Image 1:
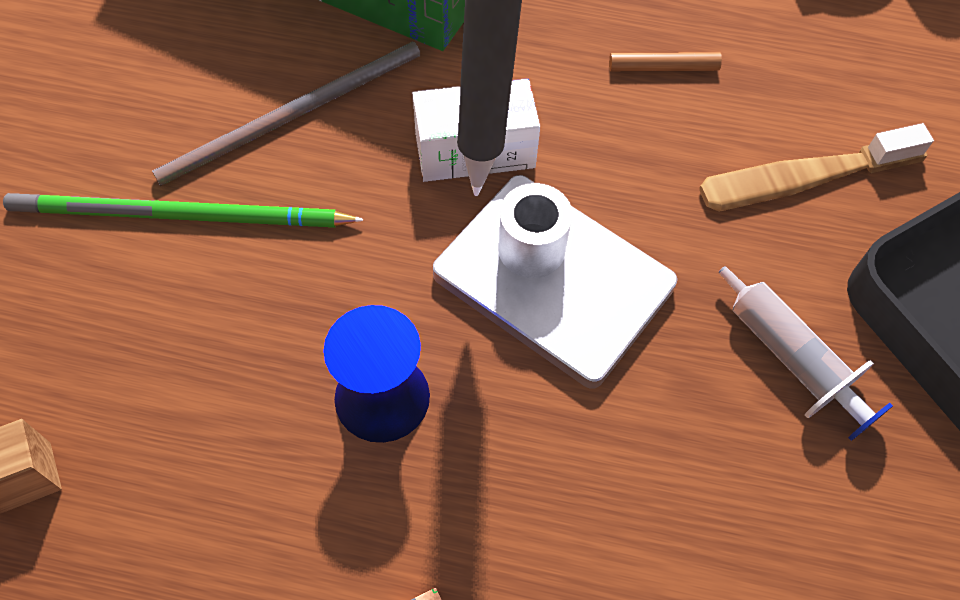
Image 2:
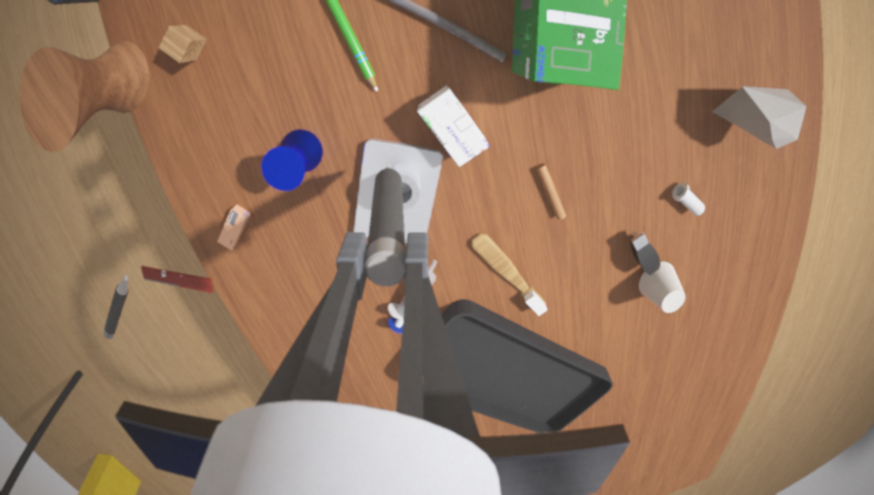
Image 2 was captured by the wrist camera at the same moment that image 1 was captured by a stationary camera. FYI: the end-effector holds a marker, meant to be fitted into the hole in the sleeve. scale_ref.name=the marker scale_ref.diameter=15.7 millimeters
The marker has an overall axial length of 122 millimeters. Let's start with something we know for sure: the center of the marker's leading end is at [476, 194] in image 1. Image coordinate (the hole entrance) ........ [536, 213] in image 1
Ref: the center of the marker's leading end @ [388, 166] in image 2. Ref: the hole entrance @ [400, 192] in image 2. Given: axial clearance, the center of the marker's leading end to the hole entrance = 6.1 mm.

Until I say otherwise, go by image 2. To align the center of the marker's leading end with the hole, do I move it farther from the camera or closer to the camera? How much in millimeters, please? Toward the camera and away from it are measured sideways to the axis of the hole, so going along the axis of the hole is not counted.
Farther, 18.9 mm
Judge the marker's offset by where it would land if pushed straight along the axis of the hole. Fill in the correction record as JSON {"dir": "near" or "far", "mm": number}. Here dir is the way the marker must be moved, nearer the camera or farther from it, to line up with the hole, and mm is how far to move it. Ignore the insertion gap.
{"dir": "far", "mm": 18.9}
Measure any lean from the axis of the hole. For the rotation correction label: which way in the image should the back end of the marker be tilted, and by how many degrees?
Left, 4°
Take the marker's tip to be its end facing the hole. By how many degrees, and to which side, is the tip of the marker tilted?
4° to the left
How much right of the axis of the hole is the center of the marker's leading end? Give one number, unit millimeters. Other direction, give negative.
-11.2
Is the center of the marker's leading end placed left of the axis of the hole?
Yes
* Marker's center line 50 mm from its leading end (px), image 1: [485, 95]
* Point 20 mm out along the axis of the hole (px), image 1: [540, 181]
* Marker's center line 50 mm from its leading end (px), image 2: [387, 195]
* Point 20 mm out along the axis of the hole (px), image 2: [398, 204]
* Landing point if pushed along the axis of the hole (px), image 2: [389, 163]
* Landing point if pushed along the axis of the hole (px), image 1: [476, 203]
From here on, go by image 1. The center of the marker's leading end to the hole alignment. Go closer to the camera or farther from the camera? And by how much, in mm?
Closer, 2.3 mm
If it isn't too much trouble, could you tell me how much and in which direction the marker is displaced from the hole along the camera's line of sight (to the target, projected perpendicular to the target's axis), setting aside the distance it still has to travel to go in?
2.3 mm away from the camera
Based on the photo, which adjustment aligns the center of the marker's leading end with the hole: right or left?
Right
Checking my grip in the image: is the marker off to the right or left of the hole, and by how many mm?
Left, 21.8 mm
